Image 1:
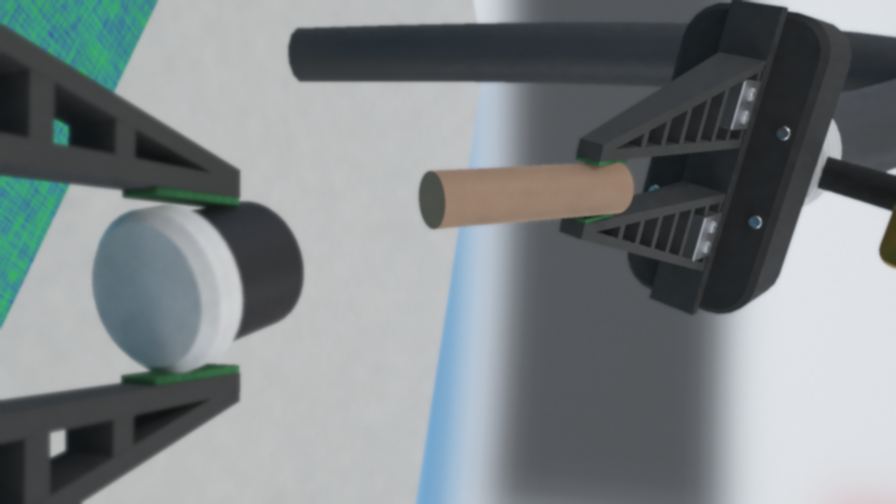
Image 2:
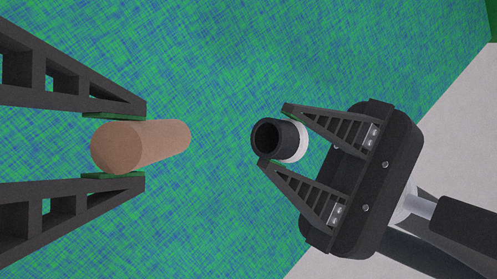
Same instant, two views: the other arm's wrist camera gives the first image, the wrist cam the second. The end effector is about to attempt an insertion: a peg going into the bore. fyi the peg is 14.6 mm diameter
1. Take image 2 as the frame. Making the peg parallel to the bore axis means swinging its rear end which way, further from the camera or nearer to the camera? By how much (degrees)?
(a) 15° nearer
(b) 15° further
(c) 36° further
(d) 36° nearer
c
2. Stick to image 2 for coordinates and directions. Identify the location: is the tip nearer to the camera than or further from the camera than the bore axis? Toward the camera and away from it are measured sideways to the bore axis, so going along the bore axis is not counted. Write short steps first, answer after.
Image 2: tip at (173,136), bore at (265,137)
Image 1: tip at (431,200), bore at (252,264)
Let g be the gap along the axis, d the offset away from image 2's camera, and s the offset downward in image 2
s ≈ 4.1 mm
In image 2 it looks 37.7 mm out along the axis: 0.62 g + 0.78 d - 0.01 s = 37.7
In image 1 it looks 45.5 mm out along the axis: 0.66 g - 0.68 d + 0.32 s = 45.5
Solving: g = 64.2 mm, d = -2.7 mm
Answer: Nearer
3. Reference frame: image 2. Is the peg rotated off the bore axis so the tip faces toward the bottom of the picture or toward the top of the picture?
Up
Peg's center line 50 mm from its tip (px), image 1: (590,189)
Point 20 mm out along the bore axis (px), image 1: (319,244)
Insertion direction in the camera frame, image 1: [-0.42, 0.18, -0.89]
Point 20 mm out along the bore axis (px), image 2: (240,134)
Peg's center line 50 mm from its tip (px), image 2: (128,145)
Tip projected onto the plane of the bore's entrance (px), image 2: (268,145)
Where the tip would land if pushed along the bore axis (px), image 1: (266,244)
